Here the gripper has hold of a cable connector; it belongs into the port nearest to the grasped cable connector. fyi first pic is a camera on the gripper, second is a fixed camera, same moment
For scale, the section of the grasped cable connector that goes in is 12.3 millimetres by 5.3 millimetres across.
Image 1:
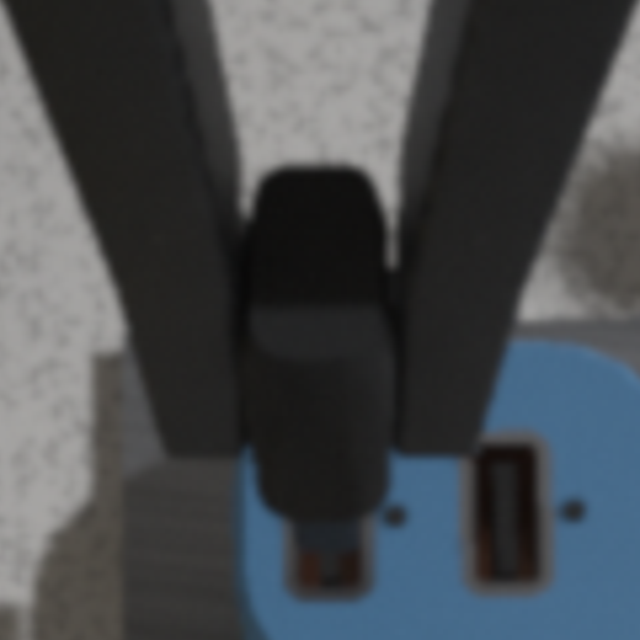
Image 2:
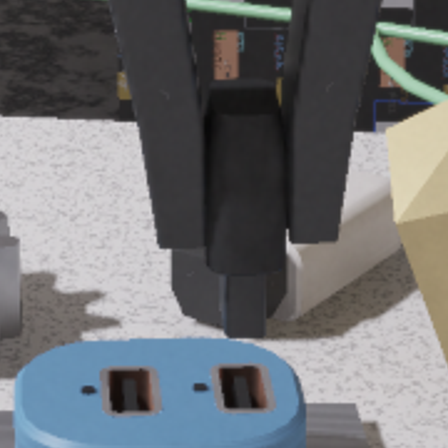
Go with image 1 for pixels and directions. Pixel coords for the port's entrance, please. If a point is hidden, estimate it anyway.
[328, 518]

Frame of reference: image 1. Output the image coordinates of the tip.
[326, 479]

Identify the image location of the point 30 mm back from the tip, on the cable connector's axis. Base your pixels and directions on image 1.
[315, 267]

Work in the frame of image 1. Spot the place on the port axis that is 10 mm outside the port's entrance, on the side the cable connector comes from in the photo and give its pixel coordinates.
[325, 462]

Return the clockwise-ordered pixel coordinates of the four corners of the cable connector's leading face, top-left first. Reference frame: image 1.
[292, 407], [359, 406], [360, 552], [292, 553]

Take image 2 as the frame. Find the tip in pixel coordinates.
[242, 319]

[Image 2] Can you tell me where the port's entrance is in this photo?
[242, 388]

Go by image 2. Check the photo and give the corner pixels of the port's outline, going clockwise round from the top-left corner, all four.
[217, 367], [259, 366], [268, 409], [225, 410]

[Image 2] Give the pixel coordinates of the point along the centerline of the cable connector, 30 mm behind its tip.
[244, 103]

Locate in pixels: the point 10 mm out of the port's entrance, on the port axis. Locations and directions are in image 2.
[243, 319]

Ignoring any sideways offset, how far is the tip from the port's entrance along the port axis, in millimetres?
9.5 mm

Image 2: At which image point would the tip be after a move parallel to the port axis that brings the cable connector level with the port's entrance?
[241, 384]

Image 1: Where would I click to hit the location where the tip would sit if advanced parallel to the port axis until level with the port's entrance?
[328, 531]

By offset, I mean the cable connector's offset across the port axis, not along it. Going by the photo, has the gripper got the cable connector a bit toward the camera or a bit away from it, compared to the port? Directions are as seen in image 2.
A bit away from the camera, 1.1 mm.

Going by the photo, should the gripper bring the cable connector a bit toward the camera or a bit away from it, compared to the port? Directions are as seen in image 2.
A bit toward the camera, 1.1 mm.

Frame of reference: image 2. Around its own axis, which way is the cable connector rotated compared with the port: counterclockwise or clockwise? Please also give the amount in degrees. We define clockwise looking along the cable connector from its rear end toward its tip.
Clockwise, 1 degree

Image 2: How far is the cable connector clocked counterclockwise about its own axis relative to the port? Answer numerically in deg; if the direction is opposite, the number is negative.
-1

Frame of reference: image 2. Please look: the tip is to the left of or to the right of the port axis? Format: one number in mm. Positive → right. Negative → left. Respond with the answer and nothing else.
-0.1
